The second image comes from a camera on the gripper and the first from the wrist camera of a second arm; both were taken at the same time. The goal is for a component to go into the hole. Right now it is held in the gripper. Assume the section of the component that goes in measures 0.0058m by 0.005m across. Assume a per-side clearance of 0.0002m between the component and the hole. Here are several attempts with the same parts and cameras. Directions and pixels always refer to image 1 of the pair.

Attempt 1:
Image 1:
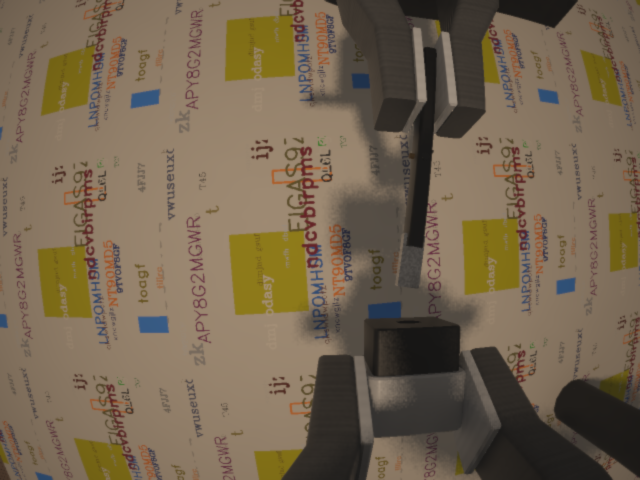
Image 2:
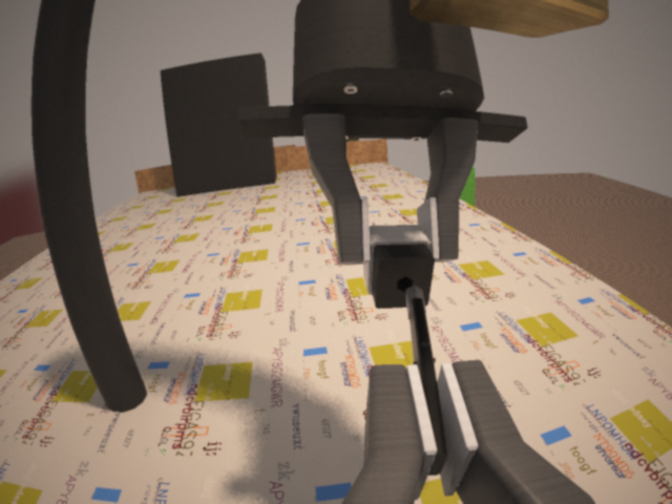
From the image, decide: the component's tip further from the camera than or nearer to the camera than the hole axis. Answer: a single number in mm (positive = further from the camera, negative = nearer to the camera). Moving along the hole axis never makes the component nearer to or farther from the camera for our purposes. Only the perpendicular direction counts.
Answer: -2

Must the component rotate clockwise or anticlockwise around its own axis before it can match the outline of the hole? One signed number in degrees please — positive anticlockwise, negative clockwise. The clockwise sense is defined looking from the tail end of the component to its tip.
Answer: 0

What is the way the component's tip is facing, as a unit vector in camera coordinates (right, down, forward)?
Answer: [-0.15, 0.98, -0.09]

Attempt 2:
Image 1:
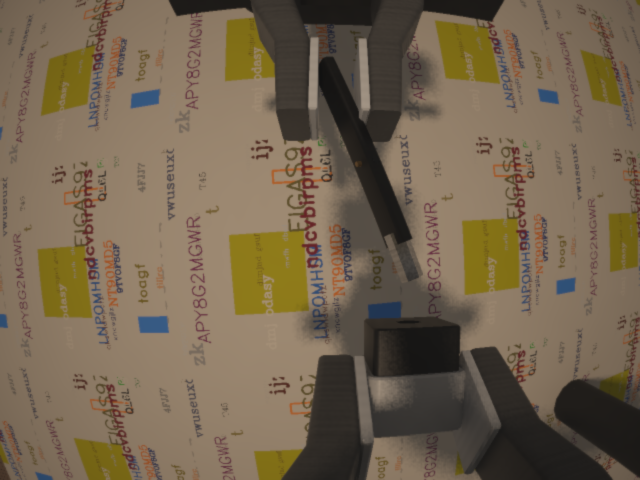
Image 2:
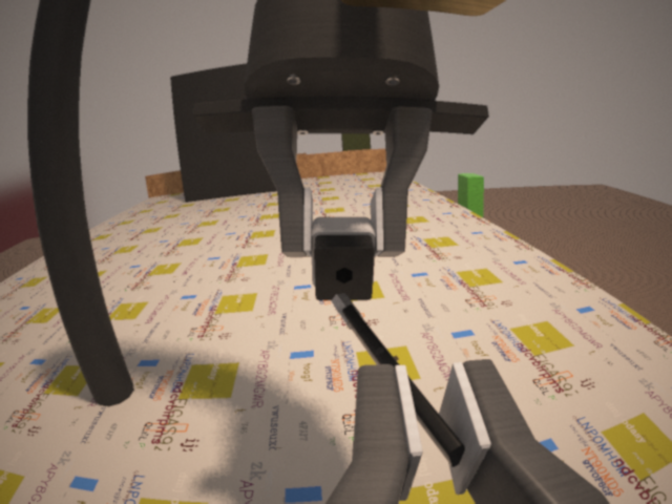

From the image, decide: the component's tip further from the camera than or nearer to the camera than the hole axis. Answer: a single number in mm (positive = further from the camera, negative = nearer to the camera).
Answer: 3

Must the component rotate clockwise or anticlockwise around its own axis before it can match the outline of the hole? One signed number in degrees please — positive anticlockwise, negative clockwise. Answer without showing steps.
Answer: -22

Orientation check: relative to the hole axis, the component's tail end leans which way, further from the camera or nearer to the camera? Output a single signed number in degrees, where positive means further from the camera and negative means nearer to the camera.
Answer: -5

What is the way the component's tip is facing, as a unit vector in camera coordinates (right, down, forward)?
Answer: [0.35, 0.93, -0.09]

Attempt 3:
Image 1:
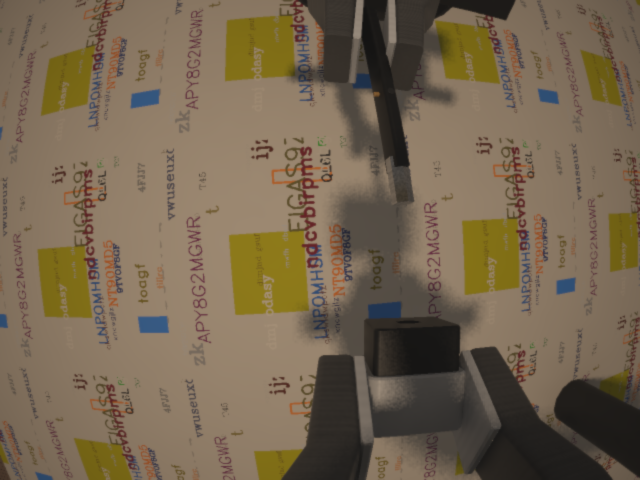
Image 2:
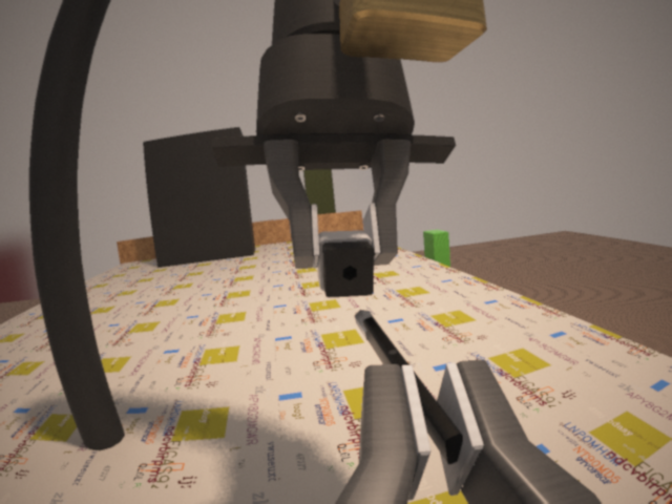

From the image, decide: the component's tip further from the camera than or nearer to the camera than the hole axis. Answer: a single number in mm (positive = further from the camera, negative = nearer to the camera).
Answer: 5

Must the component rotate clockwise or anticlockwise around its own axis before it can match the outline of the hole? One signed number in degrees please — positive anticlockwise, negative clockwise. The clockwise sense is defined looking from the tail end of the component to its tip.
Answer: -14

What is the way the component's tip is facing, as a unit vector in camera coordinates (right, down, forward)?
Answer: [0.11, 0.99, -0.11]

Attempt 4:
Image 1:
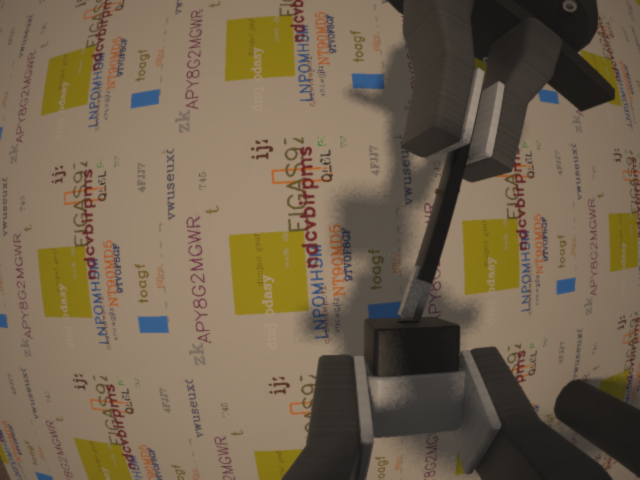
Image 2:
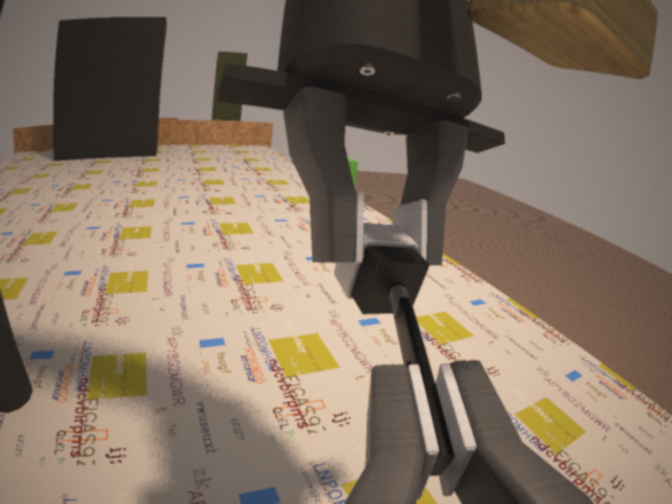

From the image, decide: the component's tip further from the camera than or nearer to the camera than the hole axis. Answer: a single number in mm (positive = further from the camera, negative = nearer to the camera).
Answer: 0

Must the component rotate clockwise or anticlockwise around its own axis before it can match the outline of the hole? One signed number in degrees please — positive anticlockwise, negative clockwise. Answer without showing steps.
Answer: -2

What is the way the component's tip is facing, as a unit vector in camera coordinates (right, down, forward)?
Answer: [-0.33, 0.94, -0.09]

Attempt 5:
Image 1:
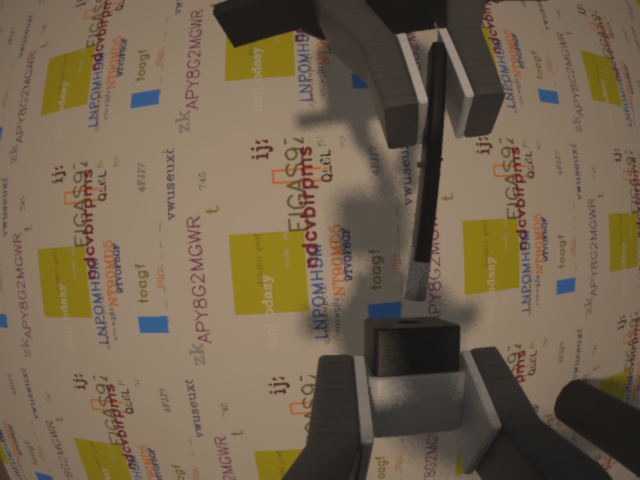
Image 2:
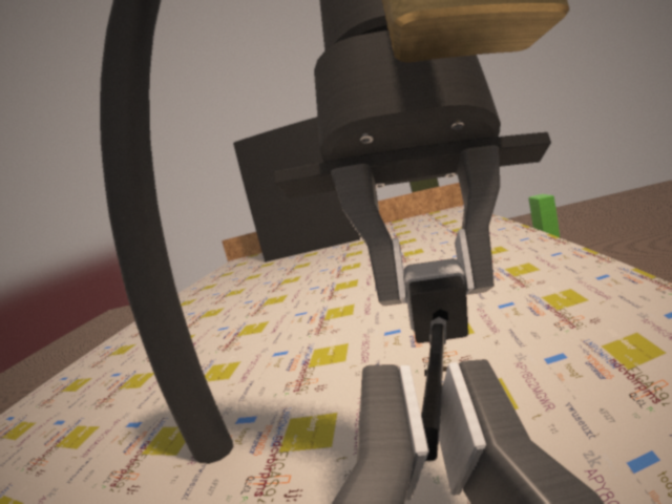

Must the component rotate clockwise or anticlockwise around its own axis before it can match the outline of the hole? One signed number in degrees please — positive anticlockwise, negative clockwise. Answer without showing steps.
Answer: 4

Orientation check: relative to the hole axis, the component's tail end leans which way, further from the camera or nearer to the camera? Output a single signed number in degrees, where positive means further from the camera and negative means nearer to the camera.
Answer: -8

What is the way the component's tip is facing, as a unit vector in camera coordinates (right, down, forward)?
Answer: [-0.11, 0.99, 0.07]
